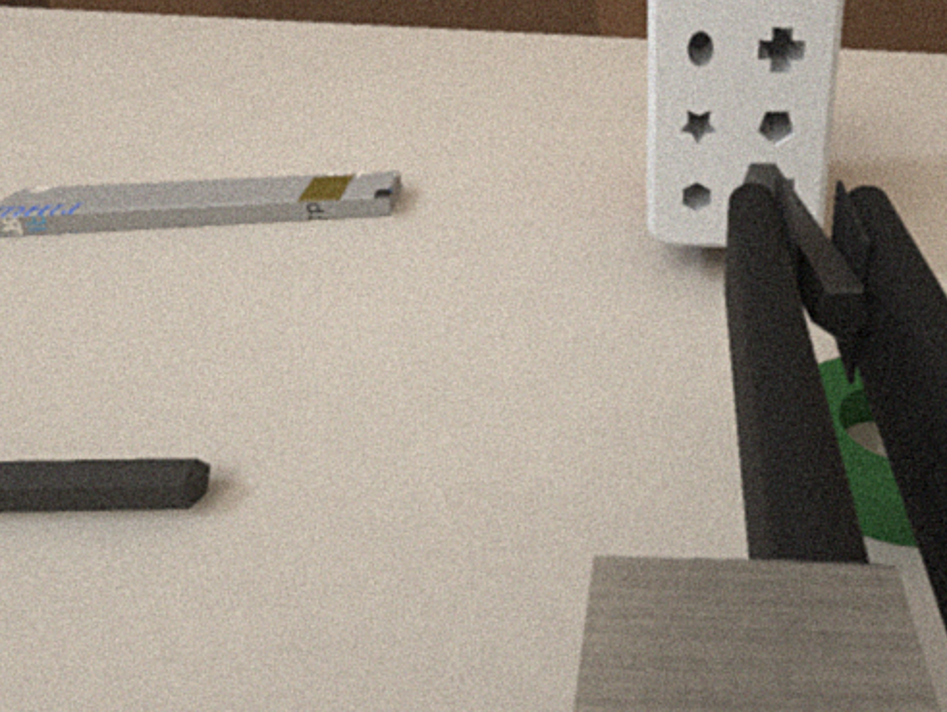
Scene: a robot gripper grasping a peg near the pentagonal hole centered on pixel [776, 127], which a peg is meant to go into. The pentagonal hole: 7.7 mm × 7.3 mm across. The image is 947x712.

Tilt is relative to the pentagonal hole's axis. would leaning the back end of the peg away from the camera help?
yes
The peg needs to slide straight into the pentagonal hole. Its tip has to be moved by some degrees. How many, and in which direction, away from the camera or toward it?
3 degrees, toward the camera.
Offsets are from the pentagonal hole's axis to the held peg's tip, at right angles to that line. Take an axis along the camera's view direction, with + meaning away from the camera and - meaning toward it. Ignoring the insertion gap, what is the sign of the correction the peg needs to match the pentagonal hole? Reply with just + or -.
+
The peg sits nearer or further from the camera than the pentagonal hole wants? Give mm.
Nearer, 2.9 mm.
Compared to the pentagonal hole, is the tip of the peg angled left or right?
Left.
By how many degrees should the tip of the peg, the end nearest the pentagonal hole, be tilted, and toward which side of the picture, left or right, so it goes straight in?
7° to the right
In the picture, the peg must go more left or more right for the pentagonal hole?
More right
